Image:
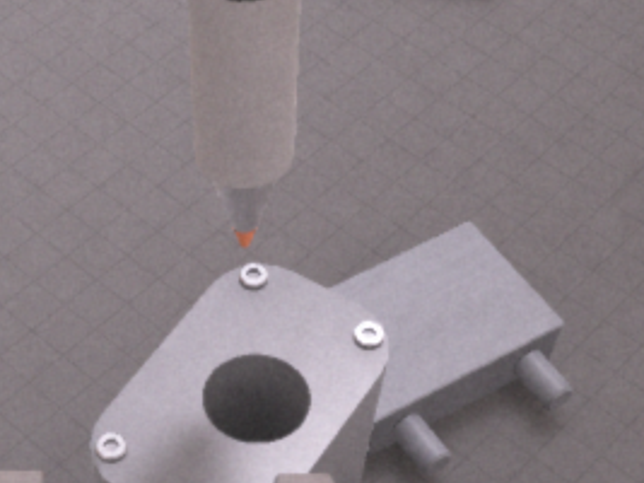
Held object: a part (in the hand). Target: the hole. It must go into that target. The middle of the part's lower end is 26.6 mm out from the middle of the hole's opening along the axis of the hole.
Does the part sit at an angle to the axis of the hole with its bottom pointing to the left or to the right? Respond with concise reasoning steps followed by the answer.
Bottom at (244, 243)
30 mm back along its center line: (244, 93)
If it were straight, that would be at (254, 91)
The difference has a component of 9.8 px to the left
At about 7.47 px/mm, that's 9.8 / 7.47 = 1.3 mm
Its tail end leans asin(1.3 / 30) = 2° that way, so its bottom points to the right
So: right

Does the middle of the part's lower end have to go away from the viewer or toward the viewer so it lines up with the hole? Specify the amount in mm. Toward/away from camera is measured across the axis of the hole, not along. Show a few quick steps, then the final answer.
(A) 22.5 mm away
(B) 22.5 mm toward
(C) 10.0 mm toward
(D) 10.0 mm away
Bottom at (244, 243), hole at (256, 397)
Gap along the axis ≈ 26.6 mm
Pushed straight in, it lands at (238, 348)
Its miss has a component of 47.7 px away from the viewer
Scale that way ≈ 4.79 px/mm
Offset = 47.7 / 4.79 = 10.0 mm
So: C

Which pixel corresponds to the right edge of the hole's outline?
(310, 401)

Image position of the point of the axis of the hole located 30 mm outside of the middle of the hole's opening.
(266, 280)

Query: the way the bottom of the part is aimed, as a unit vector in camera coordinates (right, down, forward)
[0.05, 0.48, 0.87]
